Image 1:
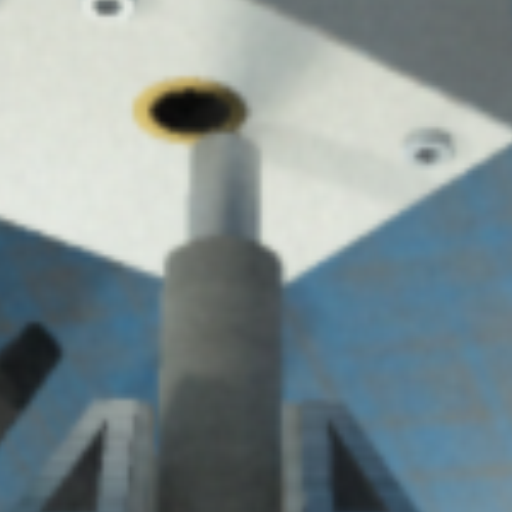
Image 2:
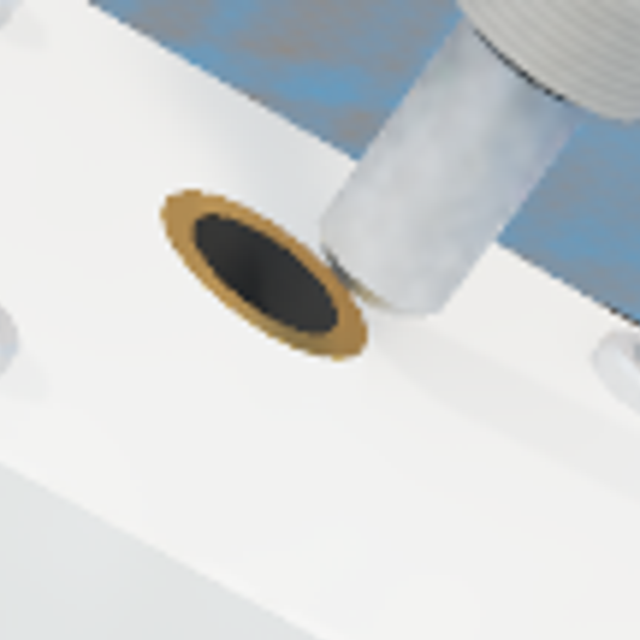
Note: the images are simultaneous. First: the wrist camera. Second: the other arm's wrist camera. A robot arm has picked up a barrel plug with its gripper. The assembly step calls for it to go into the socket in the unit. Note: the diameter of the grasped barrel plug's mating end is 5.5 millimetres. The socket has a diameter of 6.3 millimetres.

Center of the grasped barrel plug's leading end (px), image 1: (225, 144)
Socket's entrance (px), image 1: (189, 111)
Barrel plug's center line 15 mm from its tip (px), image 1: (222, 314)
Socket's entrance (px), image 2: (264, 275)
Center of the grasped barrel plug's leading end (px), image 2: (369, 280)
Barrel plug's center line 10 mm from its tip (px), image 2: (531, 56)
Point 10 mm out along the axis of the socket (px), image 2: (423, 51)
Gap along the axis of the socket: 1.8 mm
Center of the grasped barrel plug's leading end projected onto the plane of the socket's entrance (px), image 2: (341, 318)
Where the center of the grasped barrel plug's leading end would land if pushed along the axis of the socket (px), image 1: (225, 126)

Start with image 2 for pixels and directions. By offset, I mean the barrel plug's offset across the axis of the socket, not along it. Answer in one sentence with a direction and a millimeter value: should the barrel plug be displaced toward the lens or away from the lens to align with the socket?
It should be displaced 1.1 mm toward the lens.

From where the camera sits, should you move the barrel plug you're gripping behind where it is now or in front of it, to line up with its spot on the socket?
In front

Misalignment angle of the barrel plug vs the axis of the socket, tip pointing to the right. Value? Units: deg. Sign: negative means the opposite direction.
0

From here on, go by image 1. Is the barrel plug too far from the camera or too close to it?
Too far from the camera, by 1.9 mm.

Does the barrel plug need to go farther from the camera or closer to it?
Closer to the camera, by 1.9 mm.

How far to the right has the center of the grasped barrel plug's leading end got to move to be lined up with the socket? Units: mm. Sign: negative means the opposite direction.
-2.8

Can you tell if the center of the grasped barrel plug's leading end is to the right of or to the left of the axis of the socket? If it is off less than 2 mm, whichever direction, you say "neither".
Right
